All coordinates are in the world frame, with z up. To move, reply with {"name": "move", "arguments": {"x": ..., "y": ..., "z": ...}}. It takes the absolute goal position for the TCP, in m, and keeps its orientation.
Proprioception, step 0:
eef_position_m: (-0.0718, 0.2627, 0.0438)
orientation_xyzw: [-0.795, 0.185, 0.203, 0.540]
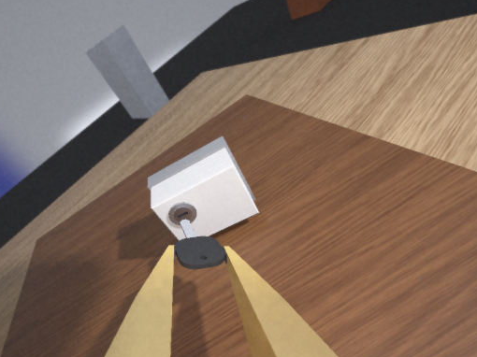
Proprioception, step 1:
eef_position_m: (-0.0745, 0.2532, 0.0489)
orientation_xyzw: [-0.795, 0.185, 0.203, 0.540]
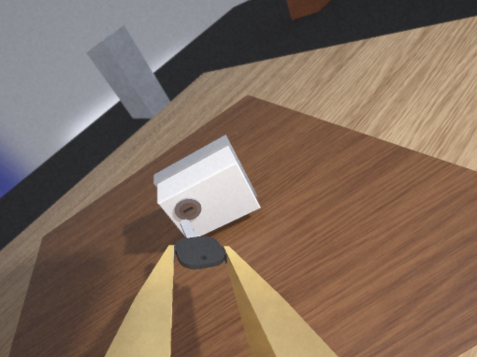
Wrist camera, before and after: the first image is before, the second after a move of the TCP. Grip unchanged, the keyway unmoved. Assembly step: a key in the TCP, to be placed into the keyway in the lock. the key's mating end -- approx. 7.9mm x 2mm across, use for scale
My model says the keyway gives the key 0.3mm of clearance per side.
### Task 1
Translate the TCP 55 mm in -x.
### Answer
{"name": "move", "arguments": {"x": -0.1295, "y": 0.2532, "z": 0.0489}}
